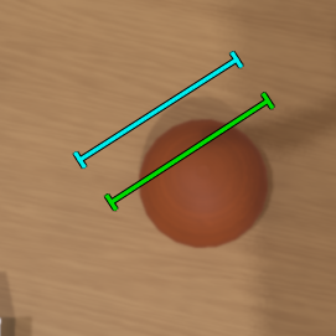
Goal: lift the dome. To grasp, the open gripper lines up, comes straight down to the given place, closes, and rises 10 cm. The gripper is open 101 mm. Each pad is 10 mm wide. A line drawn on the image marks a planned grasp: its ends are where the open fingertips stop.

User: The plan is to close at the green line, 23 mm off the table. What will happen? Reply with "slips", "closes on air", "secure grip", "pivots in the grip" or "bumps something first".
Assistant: slips
